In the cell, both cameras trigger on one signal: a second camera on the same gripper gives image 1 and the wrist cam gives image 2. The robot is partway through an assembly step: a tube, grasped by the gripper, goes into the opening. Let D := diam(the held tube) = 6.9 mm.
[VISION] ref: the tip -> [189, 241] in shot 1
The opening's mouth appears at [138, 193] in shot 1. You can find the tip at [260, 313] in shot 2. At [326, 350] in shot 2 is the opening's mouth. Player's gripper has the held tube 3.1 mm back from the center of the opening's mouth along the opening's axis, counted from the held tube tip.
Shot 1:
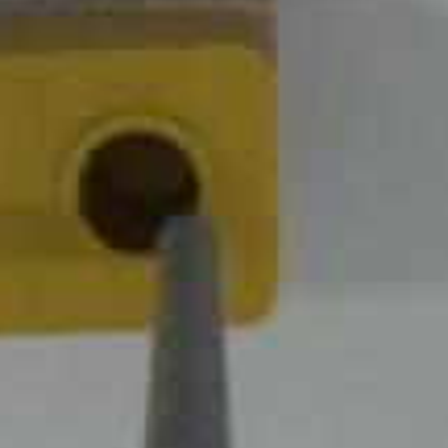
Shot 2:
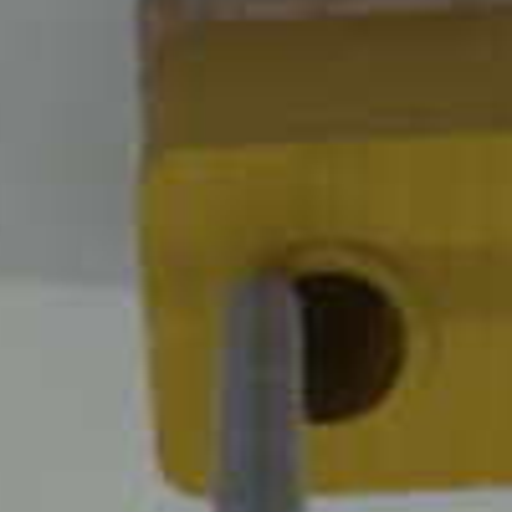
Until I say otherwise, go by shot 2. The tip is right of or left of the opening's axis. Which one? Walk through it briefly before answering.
Tip at [260, 313], opening at [326, 350]
Gap along the axis ≈ 3.1 mm
Pushed straight in, it lands at [260, 298]
Its miss has a component of 64.1 px left
Scale that way ≈ 11.24 px/mm
Offset = 64.1 / 11.24 = 5.7 mm
Final answer: left

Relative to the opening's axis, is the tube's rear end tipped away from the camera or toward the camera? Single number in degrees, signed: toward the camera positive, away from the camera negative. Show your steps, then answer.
If it were straight, the tube would be seen about 24° from end-on
It's seen about 24° from end-on
Its rear end leans 24 - 24 = 0°
Final answer: 0

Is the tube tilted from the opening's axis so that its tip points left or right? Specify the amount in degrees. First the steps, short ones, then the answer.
Tip at [260, 313]
30 mm back along its center line: [259, 487]
If it were straight, that would be at [262, 487]
The difference has a component of 3.5 px left
At about 13.44 px/mm, that's 3.5 / 13.44 = 0.3 mm
Its rear end leans asin(0.3 / 30) = 1° that way, so its tip points right
Final answer: 1° right

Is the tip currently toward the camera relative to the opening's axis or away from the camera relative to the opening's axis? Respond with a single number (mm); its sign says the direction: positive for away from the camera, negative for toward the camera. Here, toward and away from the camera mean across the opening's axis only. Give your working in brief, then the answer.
Shot 2: tip at [260, 313], opening at [326, 350]
Shot 1: tip at [189, 241], opening at [138, 193]
Let g be the gap along the axis, d the offset away from shot 2's camera, and s the offset to the right in shot 2
s ≈ -5.7 mm
In shot 2 it looks -3.6 mm out along the axis: 0.43 g + 0.9 d + 0.04 s = -3.6
In shot 1 it looks 4.2 mm out along the axis: 0.23 g - 0.94 d + 0.24 s = 4.2
Solving: g = 3.0 mm, d = -5.2 mm
Final answer: -5.2

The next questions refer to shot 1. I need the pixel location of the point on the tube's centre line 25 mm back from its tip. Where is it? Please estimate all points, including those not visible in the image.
[188, 308]

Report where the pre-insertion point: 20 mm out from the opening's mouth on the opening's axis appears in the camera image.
[130, 239]

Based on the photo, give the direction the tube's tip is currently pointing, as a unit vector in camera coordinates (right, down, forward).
[0.03, -0.46, 0.89]

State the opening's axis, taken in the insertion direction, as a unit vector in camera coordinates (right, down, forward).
[0.04, -0.46, 0.89]

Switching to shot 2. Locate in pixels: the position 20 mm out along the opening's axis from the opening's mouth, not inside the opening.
[334, 459]

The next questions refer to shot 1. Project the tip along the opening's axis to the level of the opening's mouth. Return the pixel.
[189, 234]

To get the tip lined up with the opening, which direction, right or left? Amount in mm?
6.0 mm left

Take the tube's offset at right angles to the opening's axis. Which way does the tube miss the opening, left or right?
right
